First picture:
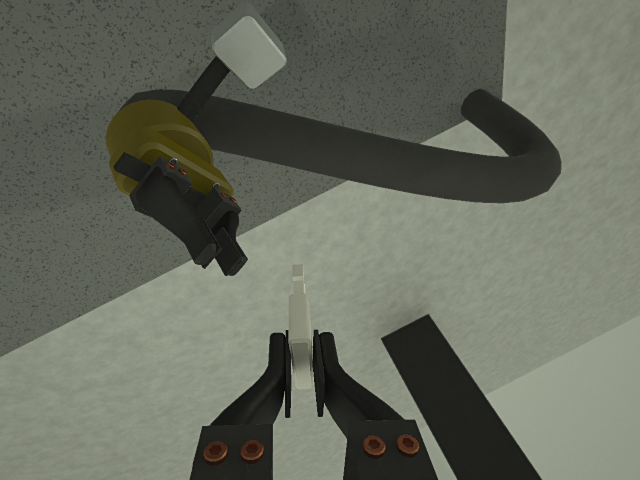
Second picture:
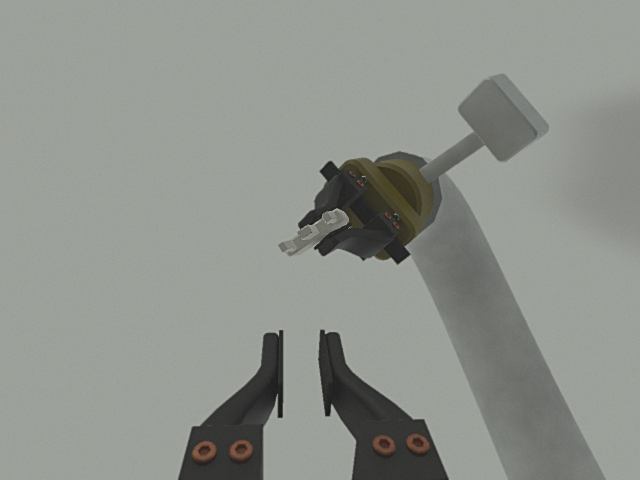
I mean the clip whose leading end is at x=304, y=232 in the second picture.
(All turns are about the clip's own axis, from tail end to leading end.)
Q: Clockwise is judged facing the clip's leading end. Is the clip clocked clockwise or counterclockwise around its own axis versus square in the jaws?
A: clockwise

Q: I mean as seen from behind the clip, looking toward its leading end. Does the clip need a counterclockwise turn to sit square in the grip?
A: no
